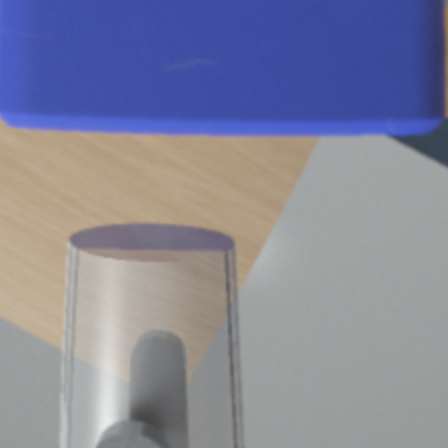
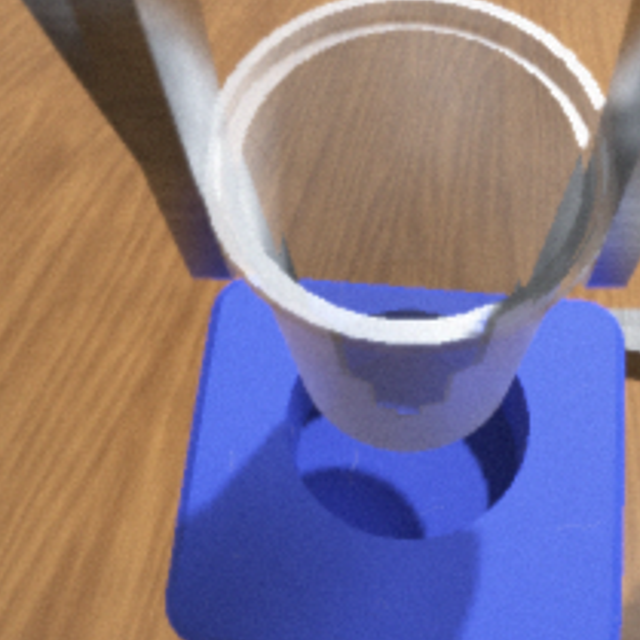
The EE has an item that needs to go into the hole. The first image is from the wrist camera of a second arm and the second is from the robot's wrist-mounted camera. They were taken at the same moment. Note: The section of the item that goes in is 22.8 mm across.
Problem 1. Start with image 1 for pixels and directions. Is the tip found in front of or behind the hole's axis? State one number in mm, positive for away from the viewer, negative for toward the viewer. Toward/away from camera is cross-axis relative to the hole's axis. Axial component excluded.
+0.5
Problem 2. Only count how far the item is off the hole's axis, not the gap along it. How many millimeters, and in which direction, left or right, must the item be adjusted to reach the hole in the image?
2.5 mm, right
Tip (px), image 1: [152, 240]
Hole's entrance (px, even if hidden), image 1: [171, 119]
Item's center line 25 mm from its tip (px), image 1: [151, 400]
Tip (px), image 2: [407, 348]
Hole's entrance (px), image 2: [407, 420]
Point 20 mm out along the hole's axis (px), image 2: [409, 360]
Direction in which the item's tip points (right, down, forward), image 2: [-0.01, 0.48, 0.88]
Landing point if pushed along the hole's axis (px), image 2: [406, 401]
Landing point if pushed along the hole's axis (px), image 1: [153, 119]
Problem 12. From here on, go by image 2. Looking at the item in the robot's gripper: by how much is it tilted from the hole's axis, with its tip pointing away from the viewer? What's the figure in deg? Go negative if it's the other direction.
0
